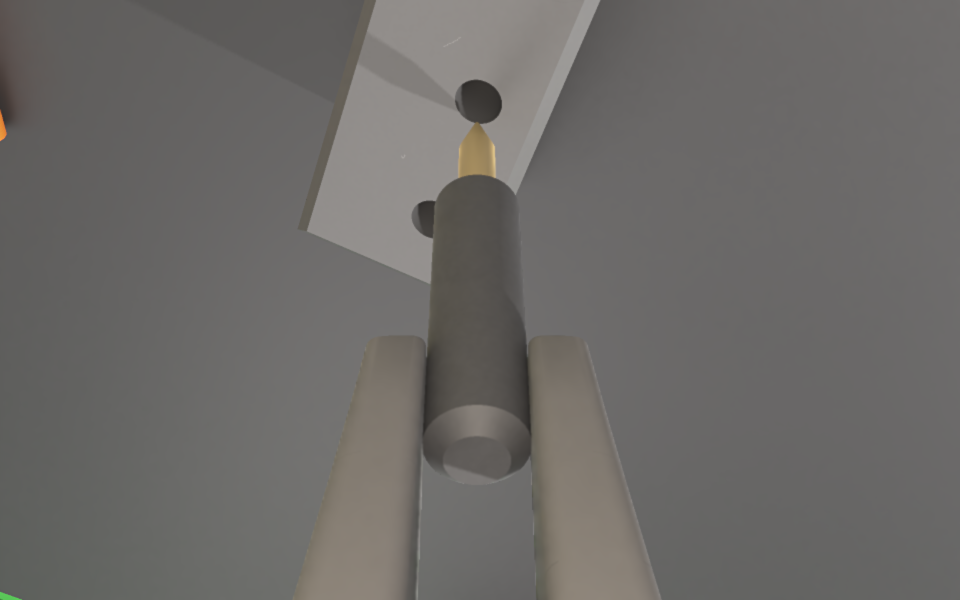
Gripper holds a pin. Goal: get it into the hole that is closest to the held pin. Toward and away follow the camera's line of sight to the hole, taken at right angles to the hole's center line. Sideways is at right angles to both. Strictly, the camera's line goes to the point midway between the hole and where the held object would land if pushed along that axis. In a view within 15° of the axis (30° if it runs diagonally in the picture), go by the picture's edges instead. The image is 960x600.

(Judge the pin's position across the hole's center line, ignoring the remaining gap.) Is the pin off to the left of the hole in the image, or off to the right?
It's off to the right.

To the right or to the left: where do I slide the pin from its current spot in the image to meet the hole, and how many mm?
To the left, 1.2 mm

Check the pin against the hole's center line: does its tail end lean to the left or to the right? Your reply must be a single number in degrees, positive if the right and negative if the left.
+13

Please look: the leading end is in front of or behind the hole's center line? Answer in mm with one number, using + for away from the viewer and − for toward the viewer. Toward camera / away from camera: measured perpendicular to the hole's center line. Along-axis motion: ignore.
+2.4

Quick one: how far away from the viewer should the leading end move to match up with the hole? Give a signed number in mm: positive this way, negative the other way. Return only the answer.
-2.4
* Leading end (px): (476, 124)
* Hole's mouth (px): (478, 102)
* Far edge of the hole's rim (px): (468, 120)
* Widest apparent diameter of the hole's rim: 49 px
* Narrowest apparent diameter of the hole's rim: 42 px
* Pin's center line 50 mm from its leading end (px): (477, 360)
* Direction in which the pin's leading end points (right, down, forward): [0.00, -0.60, 0.80]
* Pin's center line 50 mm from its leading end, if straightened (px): (362, 346)
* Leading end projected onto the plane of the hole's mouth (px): (479, 120)
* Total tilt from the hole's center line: 14°
